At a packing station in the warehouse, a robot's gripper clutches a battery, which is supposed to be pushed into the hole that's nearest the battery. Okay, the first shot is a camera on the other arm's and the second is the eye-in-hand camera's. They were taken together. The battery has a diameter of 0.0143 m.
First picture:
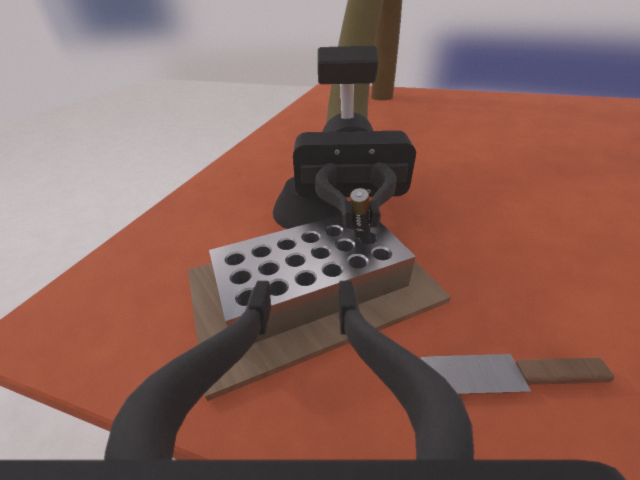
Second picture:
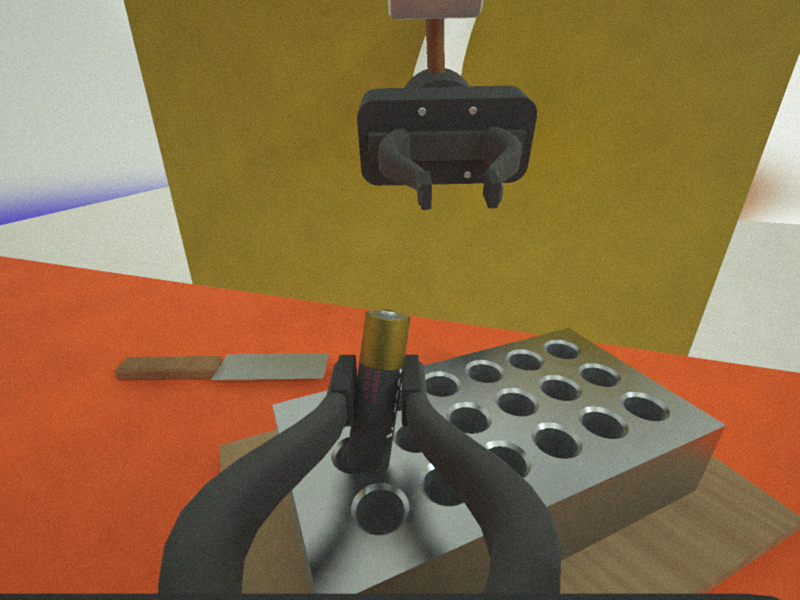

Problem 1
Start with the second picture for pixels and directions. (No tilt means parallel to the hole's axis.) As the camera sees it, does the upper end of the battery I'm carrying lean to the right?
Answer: Yes

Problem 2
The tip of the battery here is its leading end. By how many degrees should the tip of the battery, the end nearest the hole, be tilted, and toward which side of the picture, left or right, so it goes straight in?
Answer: 10° to the right

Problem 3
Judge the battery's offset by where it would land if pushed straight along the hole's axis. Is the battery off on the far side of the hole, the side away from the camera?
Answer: No

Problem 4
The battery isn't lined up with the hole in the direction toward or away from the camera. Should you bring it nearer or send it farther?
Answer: Farther

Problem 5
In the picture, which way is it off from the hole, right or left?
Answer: right

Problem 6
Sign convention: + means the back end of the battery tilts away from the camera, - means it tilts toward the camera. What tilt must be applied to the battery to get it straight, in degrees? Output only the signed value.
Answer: -16
